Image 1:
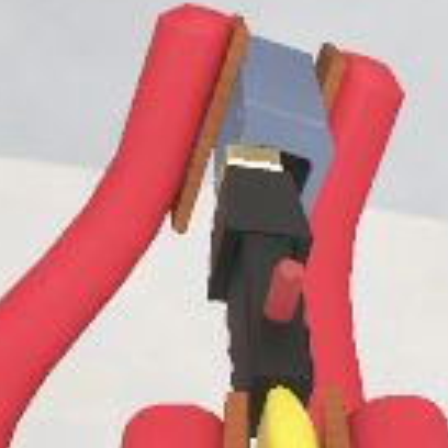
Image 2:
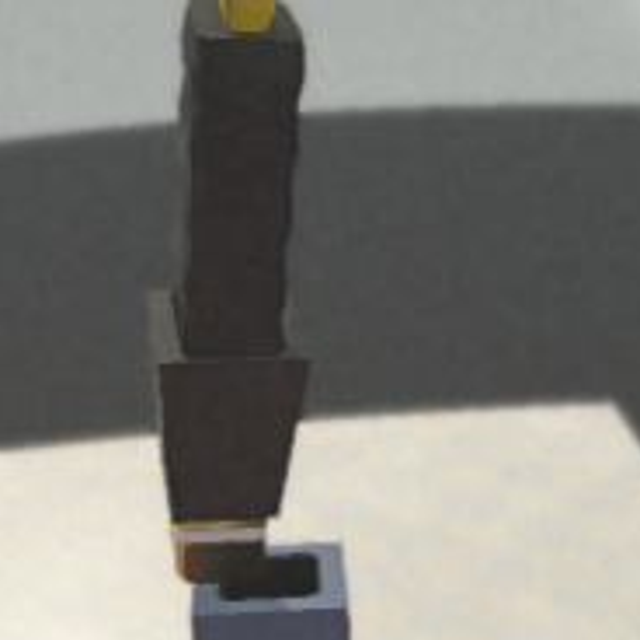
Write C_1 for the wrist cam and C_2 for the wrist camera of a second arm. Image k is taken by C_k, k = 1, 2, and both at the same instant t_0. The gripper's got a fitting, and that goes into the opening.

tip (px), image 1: (247, 163)
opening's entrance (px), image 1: (274, 179)
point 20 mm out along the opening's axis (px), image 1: (287, 274)
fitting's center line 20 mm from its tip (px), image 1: (263, 304)
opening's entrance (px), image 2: (269, 576)
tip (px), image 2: (215, 560)
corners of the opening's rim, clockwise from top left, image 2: (223, 558), (315, 553), (318, 595), (220, 600)
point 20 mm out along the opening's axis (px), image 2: (250, 236)
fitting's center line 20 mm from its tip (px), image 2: (230, 246)
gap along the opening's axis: 1 mm
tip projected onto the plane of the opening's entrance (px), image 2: (216, 571)
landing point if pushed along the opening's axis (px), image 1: (247, 160)
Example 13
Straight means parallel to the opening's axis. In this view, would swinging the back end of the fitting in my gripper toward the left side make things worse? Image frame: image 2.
No
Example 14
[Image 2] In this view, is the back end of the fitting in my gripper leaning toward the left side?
No
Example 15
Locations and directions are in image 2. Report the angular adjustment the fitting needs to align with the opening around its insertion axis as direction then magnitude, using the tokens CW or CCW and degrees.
CW 8.3
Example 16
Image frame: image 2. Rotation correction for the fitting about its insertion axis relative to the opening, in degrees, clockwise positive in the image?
+8.3
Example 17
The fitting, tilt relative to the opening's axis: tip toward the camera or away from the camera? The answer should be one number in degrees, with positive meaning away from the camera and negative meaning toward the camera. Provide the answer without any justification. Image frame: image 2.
12.1
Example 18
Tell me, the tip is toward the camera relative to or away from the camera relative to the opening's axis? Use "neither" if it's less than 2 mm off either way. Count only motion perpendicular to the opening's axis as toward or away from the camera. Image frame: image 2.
neither
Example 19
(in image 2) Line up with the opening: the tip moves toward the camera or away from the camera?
toward
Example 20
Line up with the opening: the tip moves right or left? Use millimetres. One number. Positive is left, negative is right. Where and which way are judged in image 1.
-2
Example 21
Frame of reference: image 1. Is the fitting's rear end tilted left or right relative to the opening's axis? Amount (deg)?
right, 0.4 degrees
